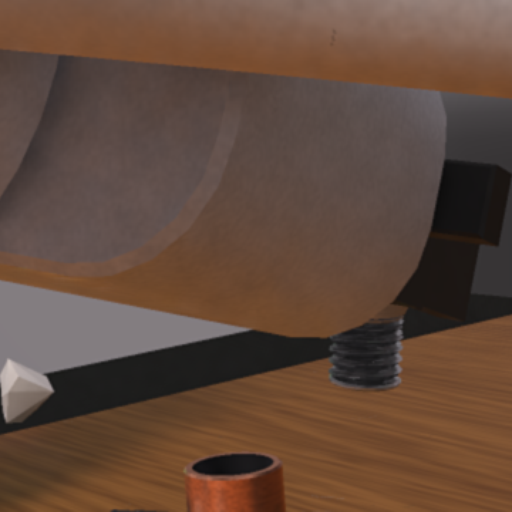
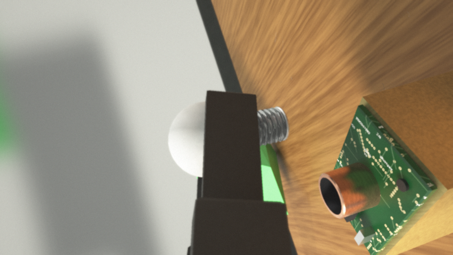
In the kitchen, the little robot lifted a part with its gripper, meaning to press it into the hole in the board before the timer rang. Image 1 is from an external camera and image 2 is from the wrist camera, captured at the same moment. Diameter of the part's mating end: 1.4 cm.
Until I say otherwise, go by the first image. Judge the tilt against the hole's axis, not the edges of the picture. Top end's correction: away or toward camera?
away
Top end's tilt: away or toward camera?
toward
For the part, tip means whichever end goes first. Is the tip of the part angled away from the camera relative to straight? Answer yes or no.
yes
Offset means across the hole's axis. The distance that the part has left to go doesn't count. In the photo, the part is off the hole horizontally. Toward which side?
The right side
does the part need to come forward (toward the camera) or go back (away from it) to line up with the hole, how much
forward, 20 mm
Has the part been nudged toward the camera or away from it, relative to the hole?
Away from it
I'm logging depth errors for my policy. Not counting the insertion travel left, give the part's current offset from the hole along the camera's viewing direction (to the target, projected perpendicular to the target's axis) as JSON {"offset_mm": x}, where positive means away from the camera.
{"offset_mm": 20}
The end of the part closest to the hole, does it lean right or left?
It leans left.
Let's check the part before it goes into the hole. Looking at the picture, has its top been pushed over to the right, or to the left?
Right
